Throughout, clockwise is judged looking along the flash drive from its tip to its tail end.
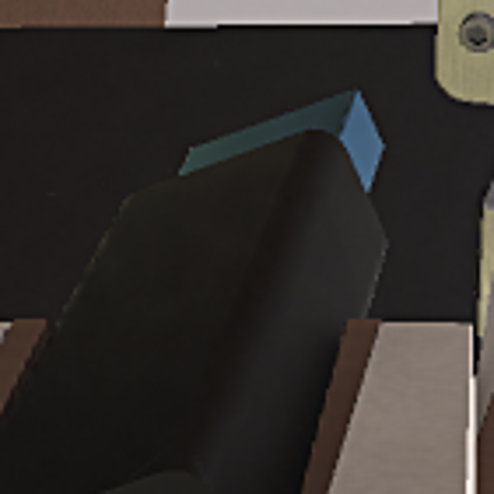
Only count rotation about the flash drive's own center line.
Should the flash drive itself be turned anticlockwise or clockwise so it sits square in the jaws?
anticlockwise
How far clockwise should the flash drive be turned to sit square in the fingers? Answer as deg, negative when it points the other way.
-21
